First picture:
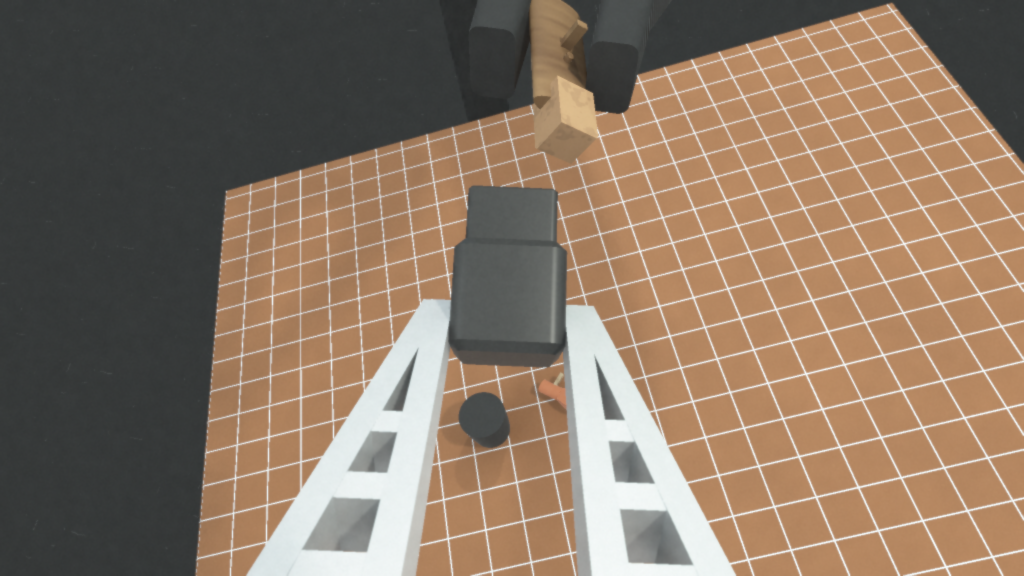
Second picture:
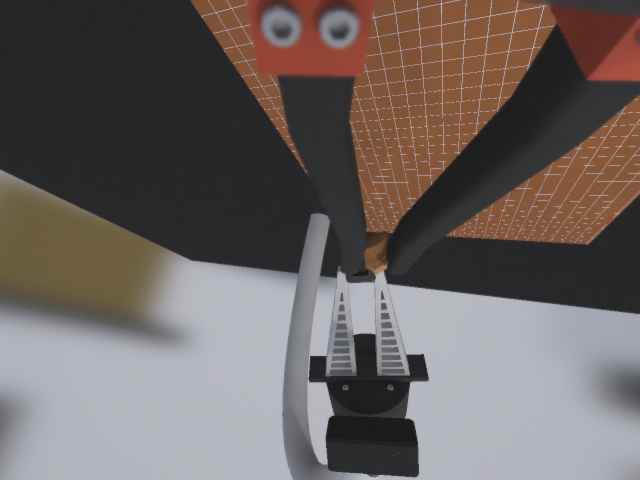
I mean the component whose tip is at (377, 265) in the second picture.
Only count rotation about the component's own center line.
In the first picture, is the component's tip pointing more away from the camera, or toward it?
toward
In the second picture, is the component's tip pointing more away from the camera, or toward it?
away
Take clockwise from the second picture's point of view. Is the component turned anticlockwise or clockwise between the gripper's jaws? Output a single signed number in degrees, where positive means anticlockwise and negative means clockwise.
32.1
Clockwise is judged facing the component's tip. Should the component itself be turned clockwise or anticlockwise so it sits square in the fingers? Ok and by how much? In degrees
anticlockwise, 32.1°
